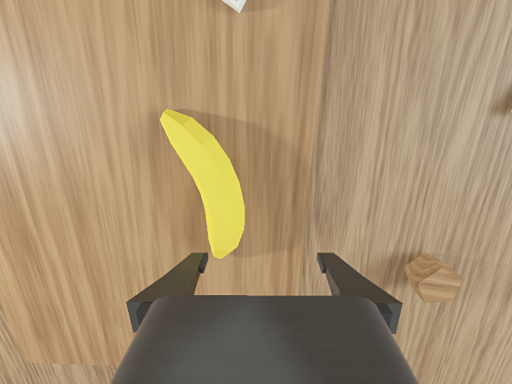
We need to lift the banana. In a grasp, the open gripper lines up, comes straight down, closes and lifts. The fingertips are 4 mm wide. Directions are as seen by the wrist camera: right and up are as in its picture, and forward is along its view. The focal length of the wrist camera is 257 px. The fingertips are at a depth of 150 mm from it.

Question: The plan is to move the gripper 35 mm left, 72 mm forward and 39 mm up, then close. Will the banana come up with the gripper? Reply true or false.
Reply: true

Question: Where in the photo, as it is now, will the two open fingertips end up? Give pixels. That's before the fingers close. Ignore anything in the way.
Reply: (183, 189) and (255, 189)

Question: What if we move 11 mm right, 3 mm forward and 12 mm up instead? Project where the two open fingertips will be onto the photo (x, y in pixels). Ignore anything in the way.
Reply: (227, 234) and (334, 234)

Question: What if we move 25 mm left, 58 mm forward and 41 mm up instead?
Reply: (191, 186) and (268, 186)
